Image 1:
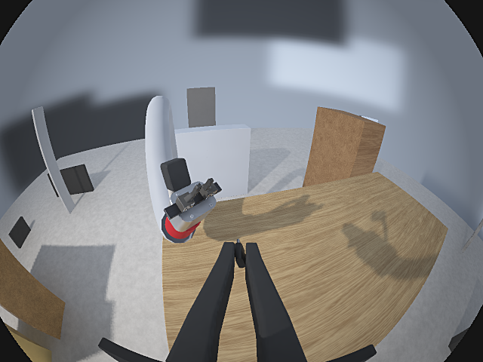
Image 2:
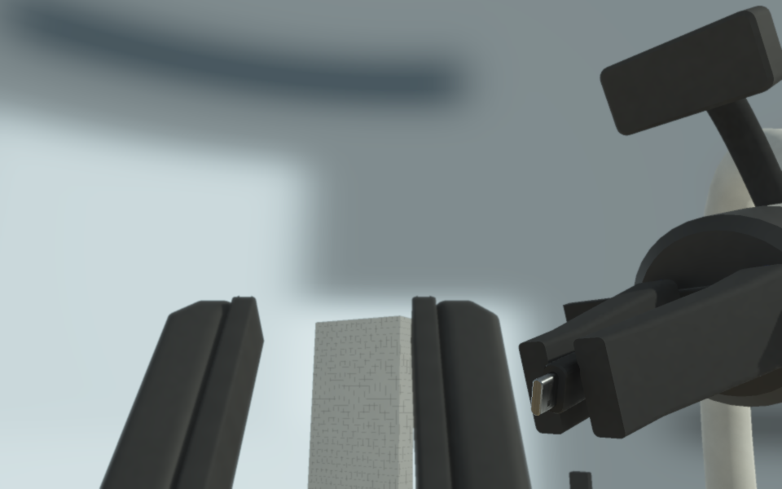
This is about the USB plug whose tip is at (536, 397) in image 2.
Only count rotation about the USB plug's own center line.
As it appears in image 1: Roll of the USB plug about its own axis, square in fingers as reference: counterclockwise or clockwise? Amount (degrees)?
19 degrees counterclockwise
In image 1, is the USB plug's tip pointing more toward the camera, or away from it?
Away
